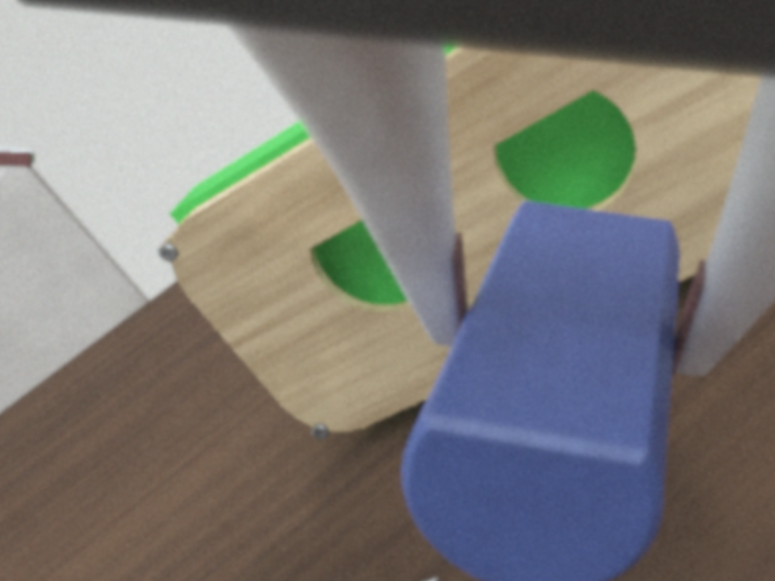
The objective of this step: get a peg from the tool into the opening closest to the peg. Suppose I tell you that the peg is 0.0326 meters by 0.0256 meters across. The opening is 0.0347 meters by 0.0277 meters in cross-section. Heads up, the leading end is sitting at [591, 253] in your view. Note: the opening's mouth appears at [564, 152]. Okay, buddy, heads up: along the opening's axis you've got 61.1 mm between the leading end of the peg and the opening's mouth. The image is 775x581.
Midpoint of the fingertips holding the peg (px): [568, 351]
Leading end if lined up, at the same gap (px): [543, 276]
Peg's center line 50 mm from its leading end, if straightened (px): [576, 418]
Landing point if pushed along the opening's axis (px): [602, 133]
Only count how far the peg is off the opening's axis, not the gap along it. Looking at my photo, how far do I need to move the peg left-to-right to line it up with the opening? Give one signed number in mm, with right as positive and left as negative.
-8.4 mm
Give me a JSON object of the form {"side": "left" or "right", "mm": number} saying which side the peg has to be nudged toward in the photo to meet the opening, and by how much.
{"side": "left", "mm": 8.4}
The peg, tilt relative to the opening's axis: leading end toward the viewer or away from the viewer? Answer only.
Away
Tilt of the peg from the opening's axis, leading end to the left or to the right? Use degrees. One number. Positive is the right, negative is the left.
4
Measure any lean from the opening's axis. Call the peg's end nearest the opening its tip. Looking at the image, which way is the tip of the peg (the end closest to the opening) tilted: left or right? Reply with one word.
right
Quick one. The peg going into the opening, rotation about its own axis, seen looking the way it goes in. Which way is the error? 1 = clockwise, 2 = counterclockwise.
1
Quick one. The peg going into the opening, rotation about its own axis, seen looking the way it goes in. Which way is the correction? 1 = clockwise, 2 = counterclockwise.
2
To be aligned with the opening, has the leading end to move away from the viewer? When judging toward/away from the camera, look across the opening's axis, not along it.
Yes
